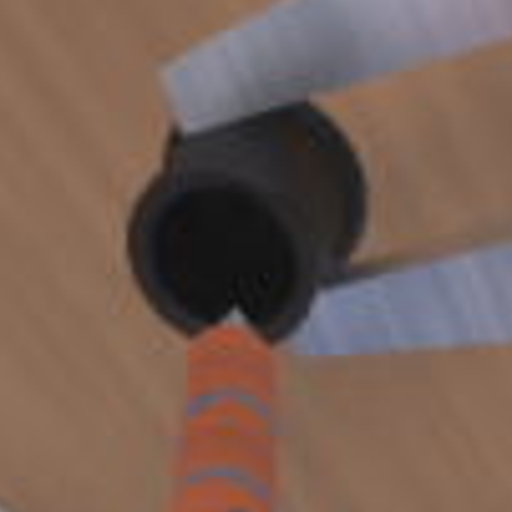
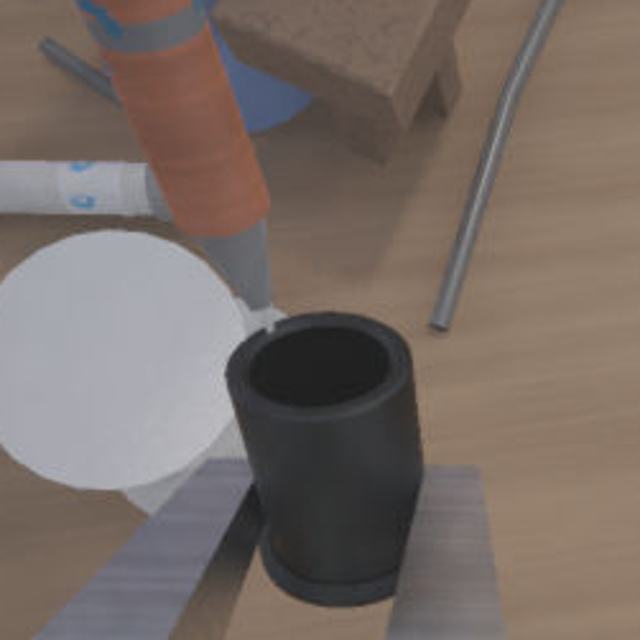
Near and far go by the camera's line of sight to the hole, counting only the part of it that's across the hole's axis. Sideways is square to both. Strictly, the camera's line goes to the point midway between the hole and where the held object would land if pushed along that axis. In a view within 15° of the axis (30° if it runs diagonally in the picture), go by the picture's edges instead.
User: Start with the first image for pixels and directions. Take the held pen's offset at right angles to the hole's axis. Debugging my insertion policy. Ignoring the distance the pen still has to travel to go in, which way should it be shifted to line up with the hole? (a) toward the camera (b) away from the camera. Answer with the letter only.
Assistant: a
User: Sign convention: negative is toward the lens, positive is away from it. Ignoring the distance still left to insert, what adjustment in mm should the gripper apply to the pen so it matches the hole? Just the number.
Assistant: -2.2
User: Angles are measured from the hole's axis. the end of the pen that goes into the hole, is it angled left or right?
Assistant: left
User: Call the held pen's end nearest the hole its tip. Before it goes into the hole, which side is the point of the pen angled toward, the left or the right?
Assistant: It's angled toward the left.
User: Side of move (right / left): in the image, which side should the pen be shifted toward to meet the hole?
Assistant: Left
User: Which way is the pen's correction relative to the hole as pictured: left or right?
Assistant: Left
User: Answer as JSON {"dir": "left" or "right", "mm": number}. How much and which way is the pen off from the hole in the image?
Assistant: {"dir": "right", "mm": 3.0}
